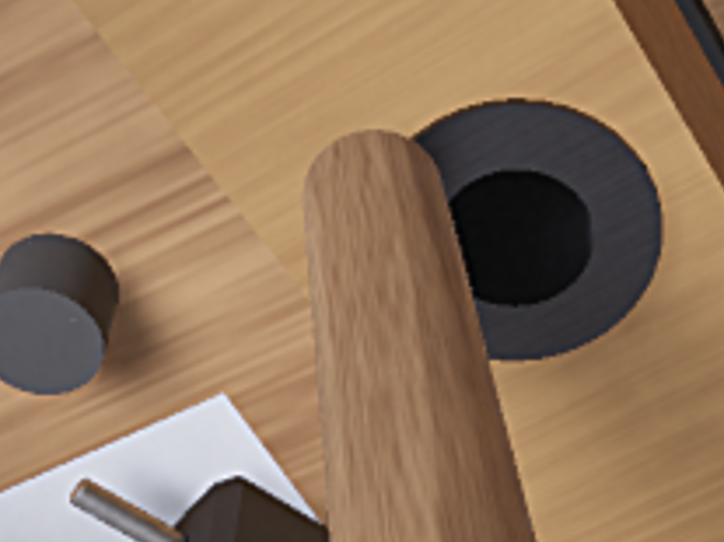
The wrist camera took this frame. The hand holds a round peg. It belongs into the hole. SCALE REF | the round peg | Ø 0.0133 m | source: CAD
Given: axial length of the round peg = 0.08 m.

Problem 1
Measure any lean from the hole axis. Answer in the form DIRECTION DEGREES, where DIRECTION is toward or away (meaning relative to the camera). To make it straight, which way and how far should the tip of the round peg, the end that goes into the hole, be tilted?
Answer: toward 7
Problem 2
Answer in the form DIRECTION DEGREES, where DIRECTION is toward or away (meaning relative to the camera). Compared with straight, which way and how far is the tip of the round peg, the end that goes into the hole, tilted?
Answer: away 7
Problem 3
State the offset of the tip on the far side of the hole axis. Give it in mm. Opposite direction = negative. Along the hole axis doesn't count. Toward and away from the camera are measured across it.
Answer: -5.2
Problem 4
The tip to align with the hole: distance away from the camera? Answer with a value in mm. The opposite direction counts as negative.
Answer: 5.2
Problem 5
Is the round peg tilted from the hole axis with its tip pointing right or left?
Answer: left
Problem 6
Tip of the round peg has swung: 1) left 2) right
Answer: 1
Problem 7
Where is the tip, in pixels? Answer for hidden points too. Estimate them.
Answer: (373, 197)
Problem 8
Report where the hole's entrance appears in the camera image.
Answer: (515, 239)
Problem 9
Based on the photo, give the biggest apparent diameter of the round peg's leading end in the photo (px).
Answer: 140
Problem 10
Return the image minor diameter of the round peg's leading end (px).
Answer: 131
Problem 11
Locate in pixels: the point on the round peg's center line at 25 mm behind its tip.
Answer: (392, 312)
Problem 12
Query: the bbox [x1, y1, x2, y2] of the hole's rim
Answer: [436, 169, 594, 306]
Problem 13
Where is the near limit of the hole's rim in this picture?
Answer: (517, 169)
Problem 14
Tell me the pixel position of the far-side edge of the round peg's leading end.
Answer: (374, 261)
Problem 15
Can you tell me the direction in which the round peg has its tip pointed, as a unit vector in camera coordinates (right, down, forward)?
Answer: [-0.11, -0.53, 0.84]
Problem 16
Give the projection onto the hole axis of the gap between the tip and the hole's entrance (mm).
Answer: 1.2
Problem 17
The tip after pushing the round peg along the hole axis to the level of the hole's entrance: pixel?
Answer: (373, 190)
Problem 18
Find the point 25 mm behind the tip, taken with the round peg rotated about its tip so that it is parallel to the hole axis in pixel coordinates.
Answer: (362, 346)
